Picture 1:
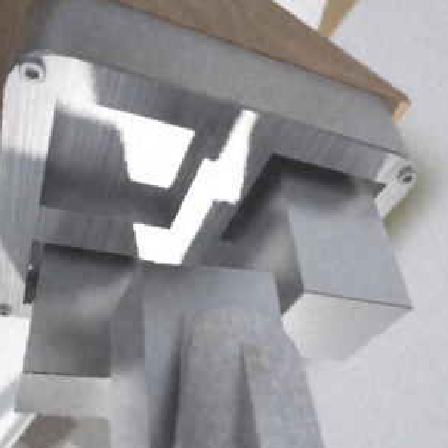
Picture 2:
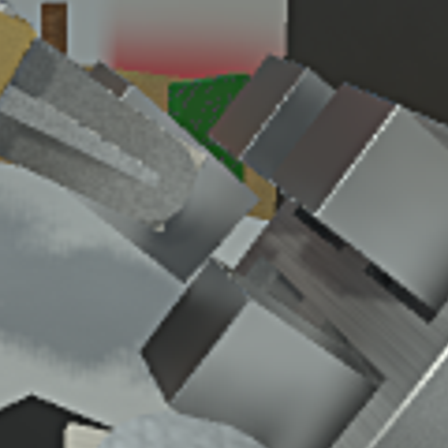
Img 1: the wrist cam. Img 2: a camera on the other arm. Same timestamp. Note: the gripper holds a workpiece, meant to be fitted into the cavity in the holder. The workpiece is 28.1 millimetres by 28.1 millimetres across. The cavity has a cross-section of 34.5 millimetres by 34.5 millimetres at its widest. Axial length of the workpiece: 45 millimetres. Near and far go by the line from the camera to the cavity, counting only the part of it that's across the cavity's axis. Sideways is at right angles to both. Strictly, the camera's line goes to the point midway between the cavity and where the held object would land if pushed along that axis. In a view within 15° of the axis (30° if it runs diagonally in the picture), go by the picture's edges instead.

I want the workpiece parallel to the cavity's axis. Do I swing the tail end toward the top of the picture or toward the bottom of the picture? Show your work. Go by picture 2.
Tip at [202, 222]
10 mm back along its center line: [176, 200]
If it were straight, that would be at [172, 201]
The difference has a component of 3.0 px toward the top of the picture
At about 3.94 px/mm, that's 3.0 / 3.94 = 0.8 mm
Its tail end leans asin(0.8 / 10) = 5° that way, so its tip points toward the bottom of the picture
So: Down
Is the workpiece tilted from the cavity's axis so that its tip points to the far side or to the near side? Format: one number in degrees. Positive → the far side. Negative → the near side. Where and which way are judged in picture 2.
+7
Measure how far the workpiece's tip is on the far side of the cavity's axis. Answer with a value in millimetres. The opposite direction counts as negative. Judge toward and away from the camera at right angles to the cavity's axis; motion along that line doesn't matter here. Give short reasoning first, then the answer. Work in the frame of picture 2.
Picture 2: tip at [202, 222], cavity at [244, 324]
Picture 1: tip at [187, 294], cavity at [122, 173]
Let g be the gap along the axis, d the offset away from picture 2's camera, and s the offset downward in picture 2
s ≈ -16.0 mm
In picture 2 it looks 23.4 mm out along the axis: 0.88 g + 0.47 d + 0.02 s = 23.4
In picture 1 it looks 25.2 mm out along the axis: 0.69 g - 0.72 d - 0.05 s = 25.2
Solving: g = 29.8 mm, d = -5.3 mm
So: -5.3
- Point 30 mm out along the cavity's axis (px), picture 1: [116, 276]
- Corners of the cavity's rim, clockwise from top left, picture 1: [56, 94], [215, 137], [170, 230], [38, 205]
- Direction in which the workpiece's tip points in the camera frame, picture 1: [-0.13, -0.87, 0.48]
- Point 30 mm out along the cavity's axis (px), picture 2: [160, 268]
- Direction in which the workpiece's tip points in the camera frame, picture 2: [0.69, 0.51, 0.52]
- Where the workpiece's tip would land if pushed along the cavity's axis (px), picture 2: [284, 281]
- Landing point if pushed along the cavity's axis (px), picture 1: [183, 197]
